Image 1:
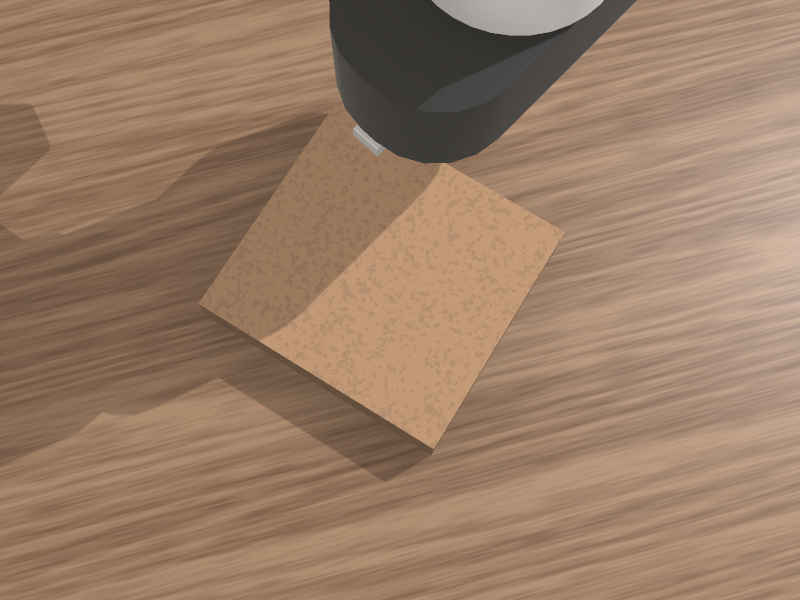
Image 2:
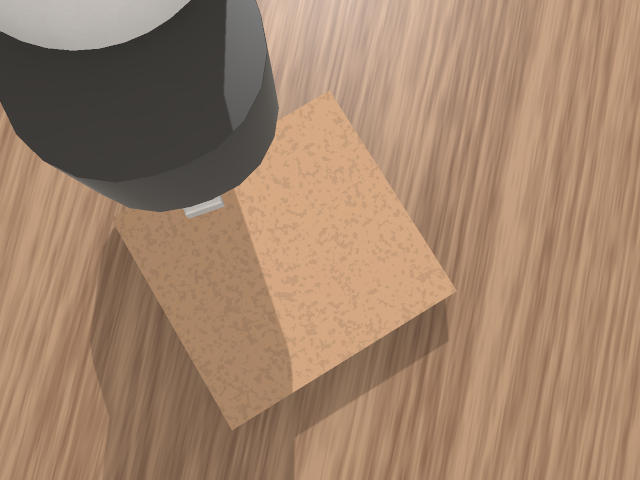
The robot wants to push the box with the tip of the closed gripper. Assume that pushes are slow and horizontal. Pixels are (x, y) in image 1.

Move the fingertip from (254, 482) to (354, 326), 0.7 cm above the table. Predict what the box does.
It slides along with almost no turn.
